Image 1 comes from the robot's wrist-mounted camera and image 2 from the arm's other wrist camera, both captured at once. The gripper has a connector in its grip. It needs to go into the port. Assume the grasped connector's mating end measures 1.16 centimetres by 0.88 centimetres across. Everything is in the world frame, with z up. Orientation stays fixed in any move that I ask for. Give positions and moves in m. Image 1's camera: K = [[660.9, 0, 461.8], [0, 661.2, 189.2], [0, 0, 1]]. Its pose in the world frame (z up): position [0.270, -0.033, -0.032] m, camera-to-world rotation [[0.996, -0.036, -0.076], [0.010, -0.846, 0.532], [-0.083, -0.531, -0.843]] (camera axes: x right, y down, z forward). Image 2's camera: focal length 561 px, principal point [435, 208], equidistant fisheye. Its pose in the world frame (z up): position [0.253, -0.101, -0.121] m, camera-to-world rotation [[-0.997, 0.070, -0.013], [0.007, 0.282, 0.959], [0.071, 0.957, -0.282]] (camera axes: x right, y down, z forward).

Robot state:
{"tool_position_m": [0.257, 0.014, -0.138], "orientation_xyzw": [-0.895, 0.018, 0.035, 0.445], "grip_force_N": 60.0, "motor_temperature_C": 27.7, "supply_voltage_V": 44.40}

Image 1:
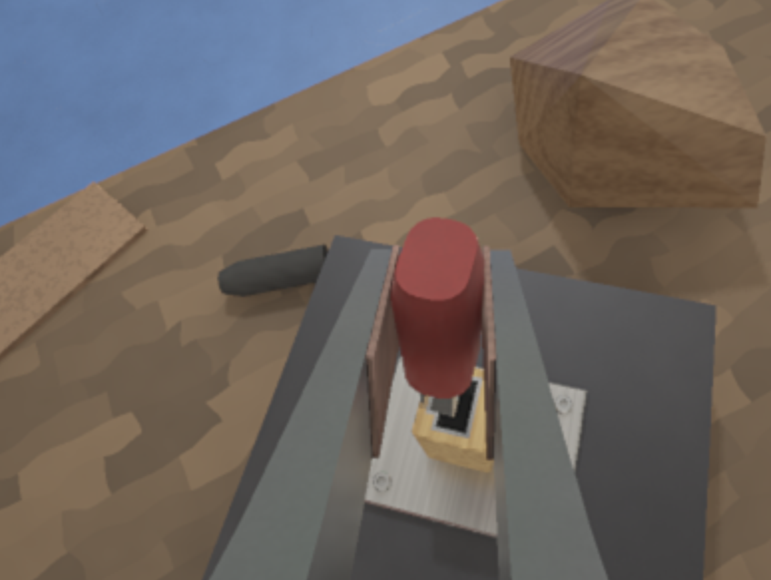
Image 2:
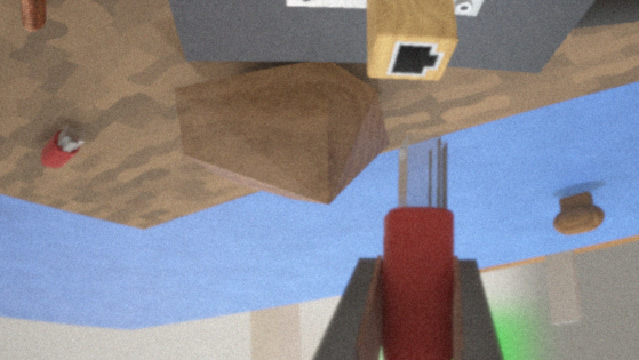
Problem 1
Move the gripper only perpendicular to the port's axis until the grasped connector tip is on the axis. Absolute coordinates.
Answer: [0.258, 0.016, -0.138]

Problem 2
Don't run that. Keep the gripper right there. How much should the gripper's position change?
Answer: [0.000, 0.000, 0.000]
